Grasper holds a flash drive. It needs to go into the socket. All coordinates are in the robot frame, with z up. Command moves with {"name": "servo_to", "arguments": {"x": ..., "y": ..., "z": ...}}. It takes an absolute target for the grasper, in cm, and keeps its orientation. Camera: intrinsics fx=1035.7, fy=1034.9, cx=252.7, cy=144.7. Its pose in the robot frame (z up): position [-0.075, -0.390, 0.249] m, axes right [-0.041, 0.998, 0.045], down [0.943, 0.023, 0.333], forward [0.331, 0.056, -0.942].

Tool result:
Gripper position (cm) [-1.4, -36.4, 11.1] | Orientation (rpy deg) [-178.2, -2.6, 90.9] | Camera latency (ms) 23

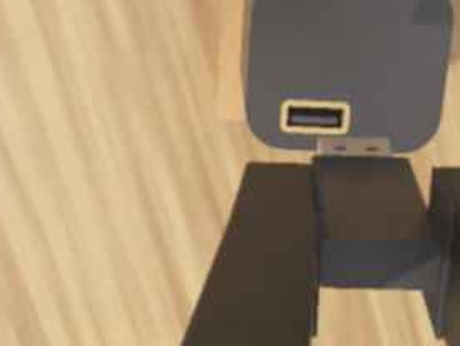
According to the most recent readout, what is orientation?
[-178.2, -2.6, 90.9]
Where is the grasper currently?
[-1.4, -36.4, 11.1]
